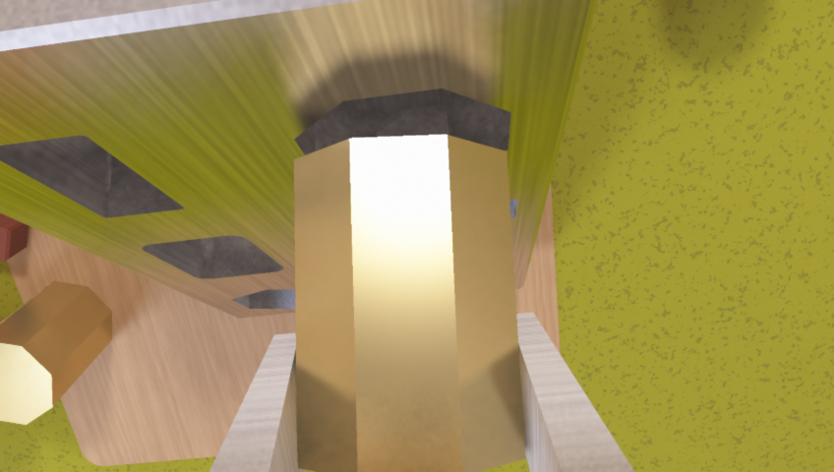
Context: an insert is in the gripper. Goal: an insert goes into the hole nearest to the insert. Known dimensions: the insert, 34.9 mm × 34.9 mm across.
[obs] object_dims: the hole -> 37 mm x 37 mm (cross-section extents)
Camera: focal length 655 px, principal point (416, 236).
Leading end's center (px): (401, 166)
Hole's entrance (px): (406, 144)
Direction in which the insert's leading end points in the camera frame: [-0.04, -0.99, 0.15]
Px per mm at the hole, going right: 5.6
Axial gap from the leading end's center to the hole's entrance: 4.9 mm
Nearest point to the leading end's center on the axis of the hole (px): (408, 170)
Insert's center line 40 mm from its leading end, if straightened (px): (421, 401)
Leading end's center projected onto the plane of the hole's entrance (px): (399, 141)
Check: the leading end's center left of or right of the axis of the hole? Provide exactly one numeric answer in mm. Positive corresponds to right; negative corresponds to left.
-1.2
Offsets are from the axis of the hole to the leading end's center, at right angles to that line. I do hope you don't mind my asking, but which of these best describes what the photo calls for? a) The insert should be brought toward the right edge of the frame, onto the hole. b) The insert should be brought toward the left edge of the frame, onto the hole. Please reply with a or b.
a
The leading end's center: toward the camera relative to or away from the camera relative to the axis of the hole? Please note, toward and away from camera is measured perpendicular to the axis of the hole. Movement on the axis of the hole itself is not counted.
Toward
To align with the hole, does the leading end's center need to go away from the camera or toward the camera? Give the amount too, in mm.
Away, 1.7 mm
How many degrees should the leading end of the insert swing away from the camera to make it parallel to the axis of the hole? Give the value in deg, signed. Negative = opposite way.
8
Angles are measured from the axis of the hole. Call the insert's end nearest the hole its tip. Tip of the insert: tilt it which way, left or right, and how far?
3° to the left
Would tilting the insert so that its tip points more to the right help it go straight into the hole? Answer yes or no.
no
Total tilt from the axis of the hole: 8 degrees
